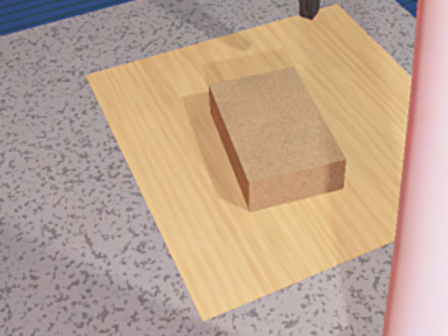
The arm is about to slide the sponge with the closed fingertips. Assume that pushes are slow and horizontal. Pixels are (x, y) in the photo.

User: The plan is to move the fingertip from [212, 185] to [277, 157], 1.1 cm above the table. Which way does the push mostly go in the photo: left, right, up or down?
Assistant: right

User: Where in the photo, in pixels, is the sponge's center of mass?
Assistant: [273, 134]

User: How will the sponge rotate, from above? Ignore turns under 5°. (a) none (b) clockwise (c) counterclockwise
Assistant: c
